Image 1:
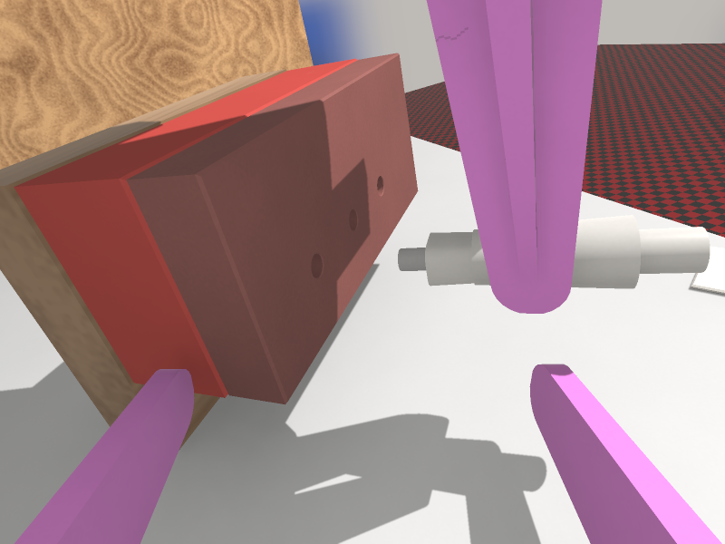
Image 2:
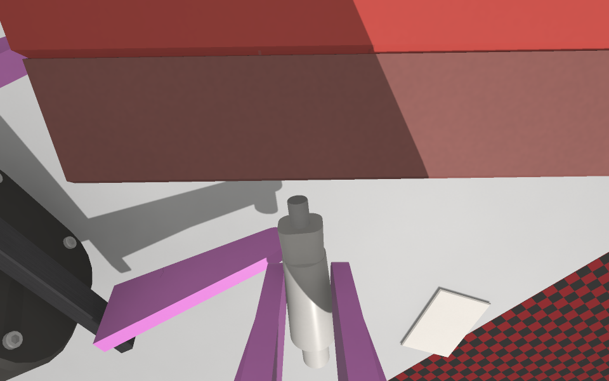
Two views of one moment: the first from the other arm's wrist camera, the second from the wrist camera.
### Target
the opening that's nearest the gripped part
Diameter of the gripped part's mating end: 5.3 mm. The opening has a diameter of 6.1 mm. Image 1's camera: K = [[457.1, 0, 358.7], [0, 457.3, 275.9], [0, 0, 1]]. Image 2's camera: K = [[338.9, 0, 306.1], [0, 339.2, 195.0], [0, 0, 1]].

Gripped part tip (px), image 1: (400, 259)
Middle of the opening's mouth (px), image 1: (317, 265)
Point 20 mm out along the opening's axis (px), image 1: (394, 267)
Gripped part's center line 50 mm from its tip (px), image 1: (646, 251)
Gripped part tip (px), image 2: (297, 199)
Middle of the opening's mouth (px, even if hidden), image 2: (281, 119)
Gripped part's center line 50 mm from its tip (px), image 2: (314, 337)
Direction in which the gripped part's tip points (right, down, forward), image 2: [-0.10, -0.89, -0.45]
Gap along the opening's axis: 20.5 mm
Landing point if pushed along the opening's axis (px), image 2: (295, 119)
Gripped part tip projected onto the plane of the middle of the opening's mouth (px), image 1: (322, 258)
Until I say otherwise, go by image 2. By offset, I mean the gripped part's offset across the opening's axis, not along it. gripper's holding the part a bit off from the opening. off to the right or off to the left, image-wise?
to the right
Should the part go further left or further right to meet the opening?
left
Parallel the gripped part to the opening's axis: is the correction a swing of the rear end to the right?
No
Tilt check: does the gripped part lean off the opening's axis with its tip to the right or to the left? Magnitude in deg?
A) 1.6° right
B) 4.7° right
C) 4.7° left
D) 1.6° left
C
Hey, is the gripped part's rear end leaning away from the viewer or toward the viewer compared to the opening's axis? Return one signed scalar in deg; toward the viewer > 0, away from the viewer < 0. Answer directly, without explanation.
0.5
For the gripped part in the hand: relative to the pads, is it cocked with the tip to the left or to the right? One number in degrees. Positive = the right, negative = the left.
-4.7
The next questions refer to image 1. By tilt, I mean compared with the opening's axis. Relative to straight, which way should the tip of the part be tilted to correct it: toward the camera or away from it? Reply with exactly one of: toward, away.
away
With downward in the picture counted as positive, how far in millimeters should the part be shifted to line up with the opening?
+1.8 mm
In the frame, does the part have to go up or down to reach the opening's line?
It has to go down in the frame.
